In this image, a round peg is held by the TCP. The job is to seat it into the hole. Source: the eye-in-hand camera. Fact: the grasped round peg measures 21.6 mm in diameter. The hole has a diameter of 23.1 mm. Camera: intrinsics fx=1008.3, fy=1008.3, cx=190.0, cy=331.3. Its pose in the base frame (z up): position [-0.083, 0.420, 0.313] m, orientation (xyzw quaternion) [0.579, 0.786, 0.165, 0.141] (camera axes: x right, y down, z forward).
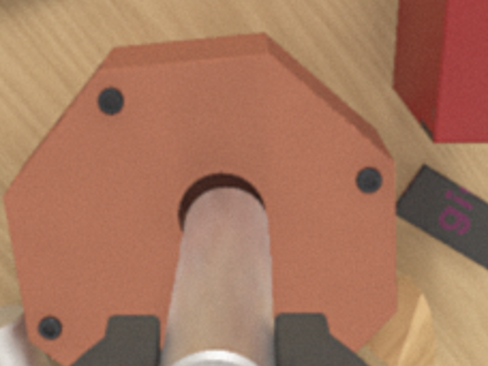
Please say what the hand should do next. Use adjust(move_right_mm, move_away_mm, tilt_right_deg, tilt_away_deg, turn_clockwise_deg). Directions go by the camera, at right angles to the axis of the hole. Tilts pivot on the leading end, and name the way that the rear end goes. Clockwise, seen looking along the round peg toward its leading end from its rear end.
adjust(-1.3, -1.3, 1, 0, 0)
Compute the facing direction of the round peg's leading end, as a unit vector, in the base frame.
[-0.01, 0.02, -1.00]
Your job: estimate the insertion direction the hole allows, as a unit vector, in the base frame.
[0.00, 0.00, -1.00]
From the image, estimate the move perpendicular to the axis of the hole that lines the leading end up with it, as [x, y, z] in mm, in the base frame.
[-0.9, -1.7, 0.0]
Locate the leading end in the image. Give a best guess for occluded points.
(226, 226)
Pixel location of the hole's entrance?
(221, 215)
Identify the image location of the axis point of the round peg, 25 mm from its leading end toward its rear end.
(224, 261)
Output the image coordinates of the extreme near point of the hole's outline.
(221, 172)
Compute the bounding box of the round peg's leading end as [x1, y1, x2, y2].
[189, 190, 264, 262]
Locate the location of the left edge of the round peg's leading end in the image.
(189, 226)
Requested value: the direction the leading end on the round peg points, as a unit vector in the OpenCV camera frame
[0.05, -0.42, 0.91]
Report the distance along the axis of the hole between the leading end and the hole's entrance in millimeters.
5.4 mm
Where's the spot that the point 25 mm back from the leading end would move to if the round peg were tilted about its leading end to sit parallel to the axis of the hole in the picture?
(226, 261)
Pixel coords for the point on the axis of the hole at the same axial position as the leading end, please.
(221, 222)
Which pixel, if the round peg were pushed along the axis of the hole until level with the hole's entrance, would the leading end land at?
(226, 220)
